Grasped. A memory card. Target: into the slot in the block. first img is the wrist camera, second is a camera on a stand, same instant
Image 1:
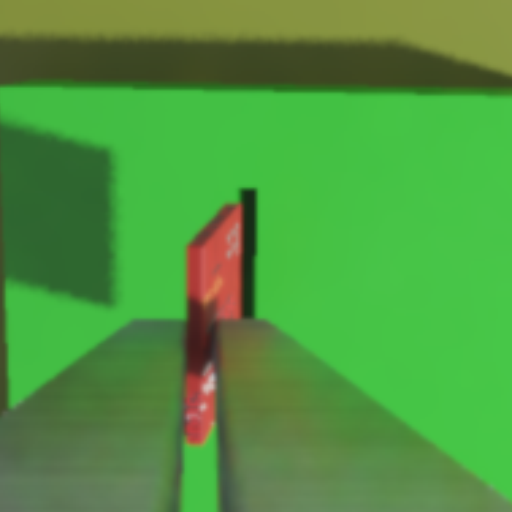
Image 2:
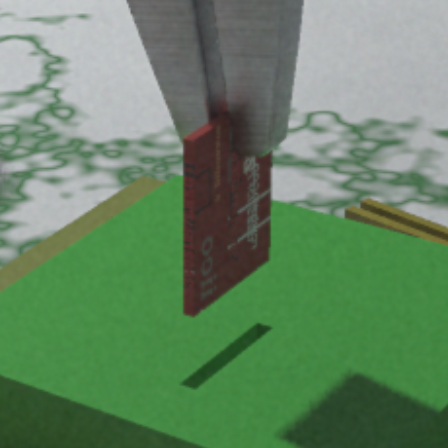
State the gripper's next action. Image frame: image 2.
It's lined up and straight, so guide it straight in.
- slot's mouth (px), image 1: (245, 269)
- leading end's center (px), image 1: (232, 286)
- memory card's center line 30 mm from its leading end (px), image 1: (197, 343)
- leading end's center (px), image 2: (227, 287)
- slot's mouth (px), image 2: (227, 355)
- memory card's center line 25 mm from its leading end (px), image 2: (229, 152)
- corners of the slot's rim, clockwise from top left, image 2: (179, 384), (257, 322), (273, 327), (195, 389)
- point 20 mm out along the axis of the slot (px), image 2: (228, 252)
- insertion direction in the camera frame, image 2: [0.06, 0.86, 0.51]
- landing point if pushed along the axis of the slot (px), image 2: (226, 356)
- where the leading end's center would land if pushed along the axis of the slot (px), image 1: (245, 267)
